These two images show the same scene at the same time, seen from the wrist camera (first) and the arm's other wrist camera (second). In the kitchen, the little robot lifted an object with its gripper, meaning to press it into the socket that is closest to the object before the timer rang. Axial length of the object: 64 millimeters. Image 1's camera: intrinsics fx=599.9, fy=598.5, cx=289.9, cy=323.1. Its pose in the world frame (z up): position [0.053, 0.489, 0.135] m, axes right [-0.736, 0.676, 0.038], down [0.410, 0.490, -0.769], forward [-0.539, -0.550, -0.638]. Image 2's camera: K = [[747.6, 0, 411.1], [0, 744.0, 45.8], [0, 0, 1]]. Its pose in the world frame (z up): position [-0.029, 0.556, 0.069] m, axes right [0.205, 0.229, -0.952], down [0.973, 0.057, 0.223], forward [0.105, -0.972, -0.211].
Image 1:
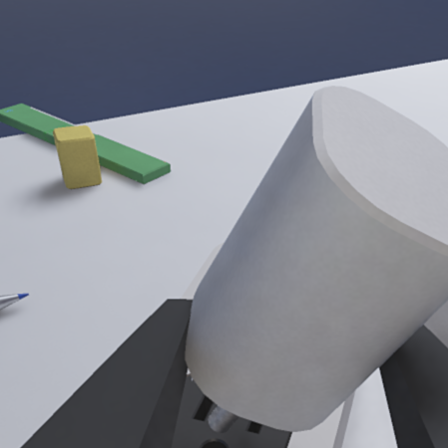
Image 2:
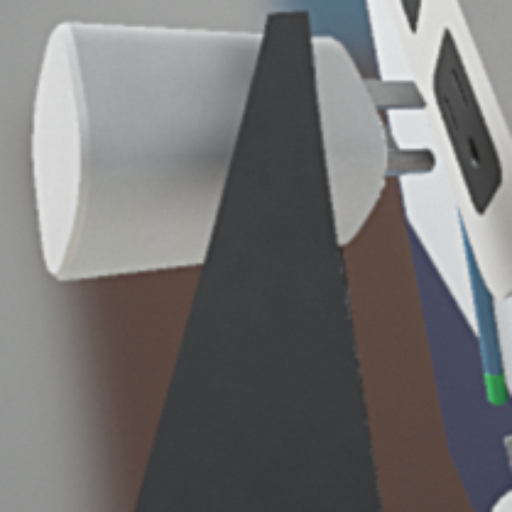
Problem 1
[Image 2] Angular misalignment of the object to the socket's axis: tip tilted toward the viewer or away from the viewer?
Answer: away
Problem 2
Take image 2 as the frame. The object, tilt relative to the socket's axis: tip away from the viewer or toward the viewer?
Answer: away
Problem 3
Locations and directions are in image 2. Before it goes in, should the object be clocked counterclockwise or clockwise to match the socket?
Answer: clockwise
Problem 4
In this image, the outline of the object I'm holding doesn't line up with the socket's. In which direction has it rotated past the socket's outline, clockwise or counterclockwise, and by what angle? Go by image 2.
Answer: Counterclockwise, 15°.
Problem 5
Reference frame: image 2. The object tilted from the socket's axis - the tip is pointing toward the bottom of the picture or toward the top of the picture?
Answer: down
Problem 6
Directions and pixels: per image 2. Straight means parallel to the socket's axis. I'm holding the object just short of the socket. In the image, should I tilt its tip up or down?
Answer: Up
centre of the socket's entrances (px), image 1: [223, 430]
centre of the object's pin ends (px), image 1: [220, 400]
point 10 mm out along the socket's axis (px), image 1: [221, 398]
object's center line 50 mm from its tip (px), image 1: [352, 232]
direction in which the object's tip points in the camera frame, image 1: [-0.49, 0.61, 0.63]
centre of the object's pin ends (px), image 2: [417, 136]
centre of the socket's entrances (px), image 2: [463, 124]
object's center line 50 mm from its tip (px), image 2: [154, 145]
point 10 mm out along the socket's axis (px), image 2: [414, 137]
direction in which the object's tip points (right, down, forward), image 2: [0.81, 0.05, 0.58]
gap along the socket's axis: 9 mm
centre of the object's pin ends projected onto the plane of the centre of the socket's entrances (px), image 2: [462, 125]
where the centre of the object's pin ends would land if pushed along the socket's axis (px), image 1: [222, 430]
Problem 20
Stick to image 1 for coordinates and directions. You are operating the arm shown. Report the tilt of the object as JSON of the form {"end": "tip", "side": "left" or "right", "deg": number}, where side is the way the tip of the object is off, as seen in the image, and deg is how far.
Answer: {"end": "tip", "side": "left", "deg": 26}
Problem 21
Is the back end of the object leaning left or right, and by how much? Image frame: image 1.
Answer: Right, 26°
